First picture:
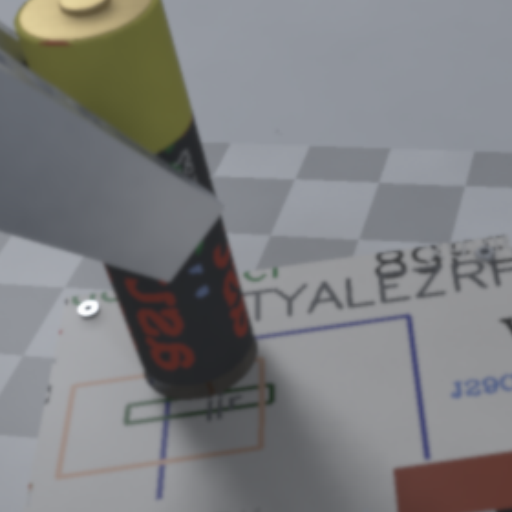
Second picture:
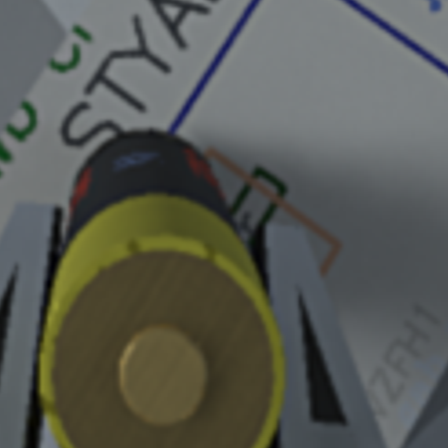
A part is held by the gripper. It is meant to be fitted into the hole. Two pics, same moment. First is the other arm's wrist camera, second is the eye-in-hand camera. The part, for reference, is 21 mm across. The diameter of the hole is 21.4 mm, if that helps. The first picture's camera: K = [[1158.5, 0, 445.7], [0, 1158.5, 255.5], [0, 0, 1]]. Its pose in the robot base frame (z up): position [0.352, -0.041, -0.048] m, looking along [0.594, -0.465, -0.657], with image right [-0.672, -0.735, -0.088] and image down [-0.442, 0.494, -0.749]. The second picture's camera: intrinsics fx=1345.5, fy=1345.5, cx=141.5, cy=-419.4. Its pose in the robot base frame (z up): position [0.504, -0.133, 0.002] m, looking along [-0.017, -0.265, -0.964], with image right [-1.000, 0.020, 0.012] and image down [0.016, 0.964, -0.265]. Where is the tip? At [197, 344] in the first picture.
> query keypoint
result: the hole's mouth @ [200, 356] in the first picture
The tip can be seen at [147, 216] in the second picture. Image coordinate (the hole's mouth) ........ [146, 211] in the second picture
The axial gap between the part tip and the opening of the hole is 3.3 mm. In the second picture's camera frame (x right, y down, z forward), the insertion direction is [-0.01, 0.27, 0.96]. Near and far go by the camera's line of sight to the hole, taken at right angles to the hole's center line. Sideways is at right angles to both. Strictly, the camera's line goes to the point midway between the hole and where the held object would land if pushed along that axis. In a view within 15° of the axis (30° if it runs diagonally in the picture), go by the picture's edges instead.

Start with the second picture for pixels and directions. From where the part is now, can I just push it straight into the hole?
Yes. It's lined up and straight, so guide it straight in.
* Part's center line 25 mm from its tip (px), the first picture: [163, 241]
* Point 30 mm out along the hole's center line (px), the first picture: [160, 233]
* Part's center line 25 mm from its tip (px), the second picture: [151, 256]
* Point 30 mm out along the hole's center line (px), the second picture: [150, 260]
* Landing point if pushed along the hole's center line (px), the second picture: [147, 211]
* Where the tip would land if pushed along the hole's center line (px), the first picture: [201, 357]
